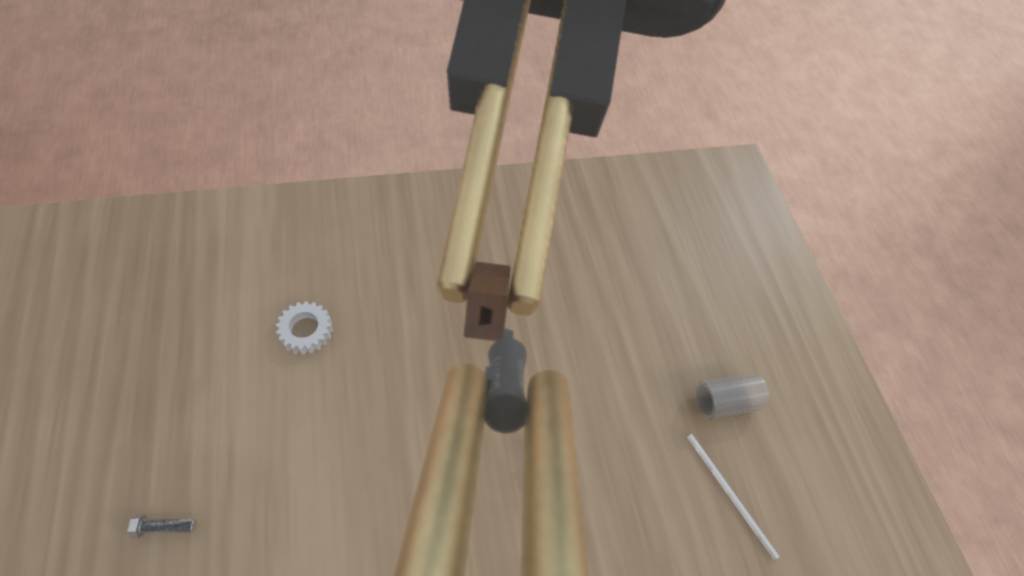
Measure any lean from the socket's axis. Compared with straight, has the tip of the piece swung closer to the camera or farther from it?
closer

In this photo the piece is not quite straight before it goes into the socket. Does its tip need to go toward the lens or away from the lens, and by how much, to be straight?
Away from the lens, 1.8°

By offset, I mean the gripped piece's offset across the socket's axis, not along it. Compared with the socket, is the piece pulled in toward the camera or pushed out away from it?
Pushed out

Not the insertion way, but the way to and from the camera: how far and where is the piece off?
4 mm too far from the camera

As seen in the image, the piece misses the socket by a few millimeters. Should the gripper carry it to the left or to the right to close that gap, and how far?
To the left, 7 mm

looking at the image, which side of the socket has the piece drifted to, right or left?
right

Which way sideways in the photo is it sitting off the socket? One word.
right
